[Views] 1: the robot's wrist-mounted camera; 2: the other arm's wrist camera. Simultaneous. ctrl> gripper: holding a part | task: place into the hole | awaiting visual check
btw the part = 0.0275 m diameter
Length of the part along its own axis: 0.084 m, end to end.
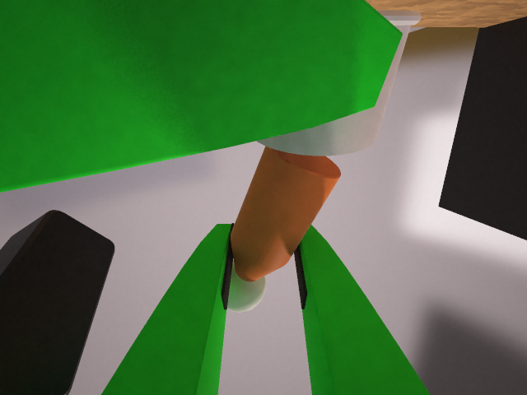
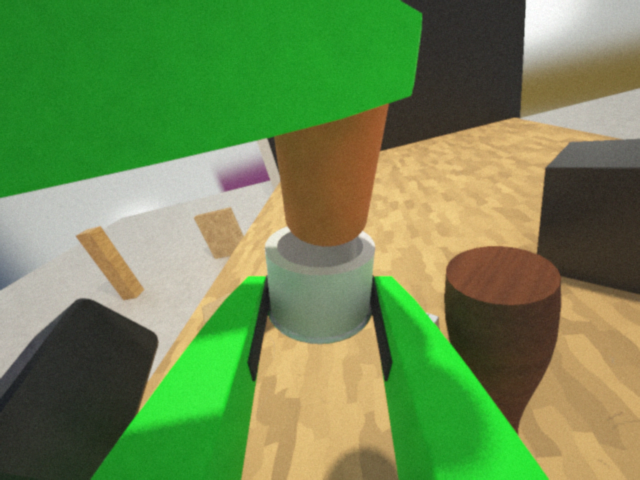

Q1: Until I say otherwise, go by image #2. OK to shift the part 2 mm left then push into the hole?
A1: Not yet. Swing the part's rear end 22 deg farther from the camera, pivoting on its leading end. Then make that move, and push it straight in.
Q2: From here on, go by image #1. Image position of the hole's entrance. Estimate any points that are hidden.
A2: (310, 127)
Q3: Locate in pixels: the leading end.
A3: (304, 155)
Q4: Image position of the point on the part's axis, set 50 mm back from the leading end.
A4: (255, 254)
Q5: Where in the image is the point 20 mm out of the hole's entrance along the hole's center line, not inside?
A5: (303, 181)
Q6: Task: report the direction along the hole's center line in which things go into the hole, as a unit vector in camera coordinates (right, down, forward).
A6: [-0.01, -0.80, -0.60]
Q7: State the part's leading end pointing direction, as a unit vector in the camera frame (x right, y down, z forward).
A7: [0.35, -0.80, -0.49]
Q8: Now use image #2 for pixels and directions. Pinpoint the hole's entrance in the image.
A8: (320, 243)
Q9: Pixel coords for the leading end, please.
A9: (326, 215)
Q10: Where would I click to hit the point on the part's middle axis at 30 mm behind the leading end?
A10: (328, 132)
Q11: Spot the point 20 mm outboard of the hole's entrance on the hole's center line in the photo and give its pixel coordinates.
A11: (320, 188)
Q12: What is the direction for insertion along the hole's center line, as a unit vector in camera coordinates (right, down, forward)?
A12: [0.00, 0.88, 0.47]
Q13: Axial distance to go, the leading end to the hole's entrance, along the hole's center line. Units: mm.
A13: 11 mm
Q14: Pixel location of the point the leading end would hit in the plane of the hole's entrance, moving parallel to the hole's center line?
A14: (325, 243)
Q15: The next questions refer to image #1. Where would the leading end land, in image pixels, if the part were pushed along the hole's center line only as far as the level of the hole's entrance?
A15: (308, 124)
